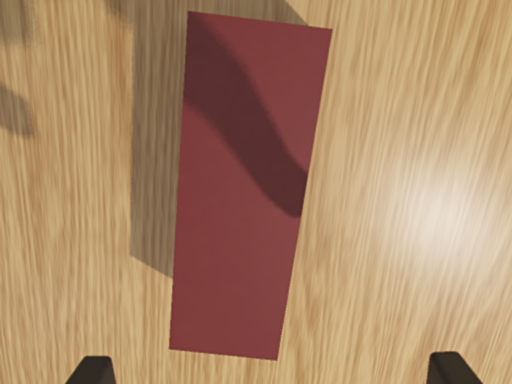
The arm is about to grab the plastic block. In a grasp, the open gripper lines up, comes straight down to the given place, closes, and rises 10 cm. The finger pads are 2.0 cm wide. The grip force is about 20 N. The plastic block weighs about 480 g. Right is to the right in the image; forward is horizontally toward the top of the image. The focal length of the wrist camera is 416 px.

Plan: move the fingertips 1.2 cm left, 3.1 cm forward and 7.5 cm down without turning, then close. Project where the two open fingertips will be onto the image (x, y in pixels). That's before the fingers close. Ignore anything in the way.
(136, 204) and (349, 199)

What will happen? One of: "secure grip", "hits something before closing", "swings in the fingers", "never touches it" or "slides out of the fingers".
secure grip

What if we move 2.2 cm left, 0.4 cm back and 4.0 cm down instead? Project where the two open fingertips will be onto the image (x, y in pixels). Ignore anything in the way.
(96, 312) and (334, 309)

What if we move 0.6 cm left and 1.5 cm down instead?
(114, 347) and (394, 344)

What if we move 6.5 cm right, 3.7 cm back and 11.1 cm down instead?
(292, 289) and (457, 286)

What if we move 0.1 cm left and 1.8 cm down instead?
(131, 341) and (405, 337)
